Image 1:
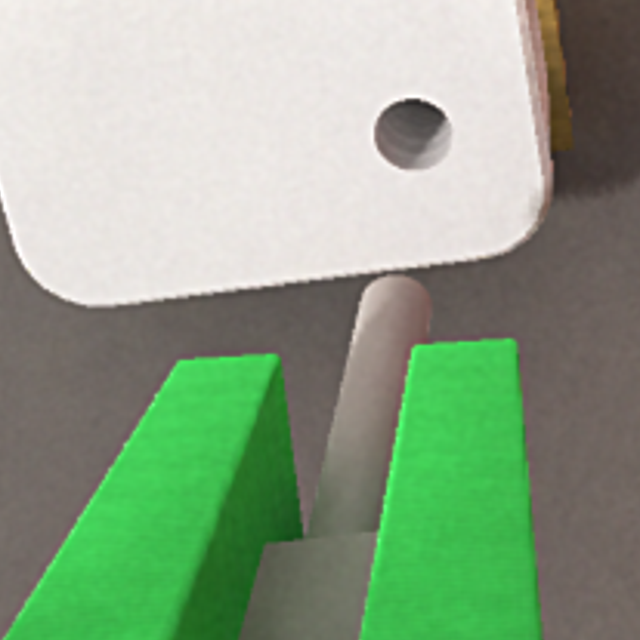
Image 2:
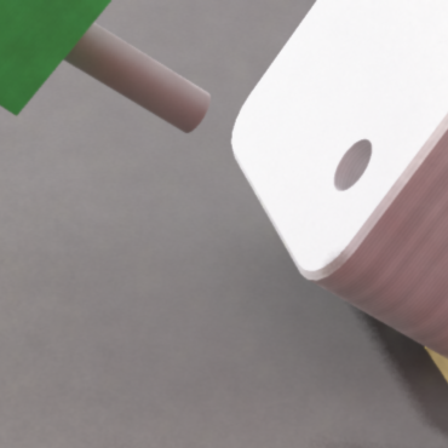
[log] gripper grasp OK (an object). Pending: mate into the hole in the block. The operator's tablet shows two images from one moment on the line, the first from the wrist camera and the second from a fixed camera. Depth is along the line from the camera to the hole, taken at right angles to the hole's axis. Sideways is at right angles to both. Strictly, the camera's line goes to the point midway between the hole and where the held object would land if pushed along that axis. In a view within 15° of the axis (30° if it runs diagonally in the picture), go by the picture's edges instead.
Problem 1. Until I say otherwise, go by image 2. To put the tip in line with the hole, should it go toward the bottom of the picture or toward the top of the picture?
up
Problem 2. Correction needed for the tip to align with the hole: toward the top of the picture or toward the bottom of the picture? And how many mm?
up, 5.1 mm
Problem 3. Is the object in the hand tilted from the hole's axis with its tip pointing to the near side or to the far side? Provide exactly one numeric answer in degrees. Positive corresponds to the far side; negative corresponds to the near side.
0
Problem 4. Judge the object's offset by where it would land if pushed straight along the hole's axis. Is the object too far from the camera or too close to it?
Too far from the camera, by 1.3 mm.
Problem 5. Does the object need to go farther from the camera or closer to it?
Closer to the camera, by 1.3 mm.
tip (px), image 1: (396, 306)
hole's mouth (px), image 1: (413, 135)
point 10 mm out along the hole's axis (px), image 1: (404, 180)
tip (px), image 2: (196, 112)
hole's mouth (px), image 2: (352, 165)
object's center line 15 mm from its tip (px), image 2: (102, 55)
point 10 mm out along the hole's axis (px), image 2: (296, 130)
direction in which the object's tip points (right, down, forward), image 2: [0.77, 0.42, 0.49]
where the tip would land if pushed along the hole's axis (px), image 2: (330, 194)
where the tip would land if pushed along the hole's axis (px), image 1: (419, 180)
